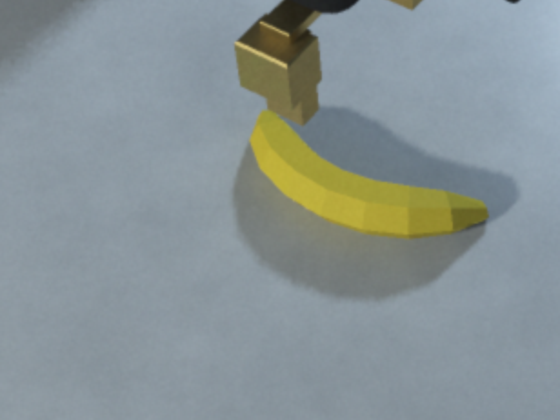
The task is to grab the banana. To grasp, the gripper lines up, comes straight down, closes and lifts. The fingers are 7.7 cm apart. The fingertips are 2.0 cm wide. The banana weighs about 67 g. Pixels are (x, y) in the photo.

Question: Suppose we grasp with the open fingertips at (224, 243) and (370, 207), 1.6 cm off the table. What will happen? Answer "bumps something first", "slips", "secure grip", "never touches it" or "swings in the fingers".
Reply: bumps something first
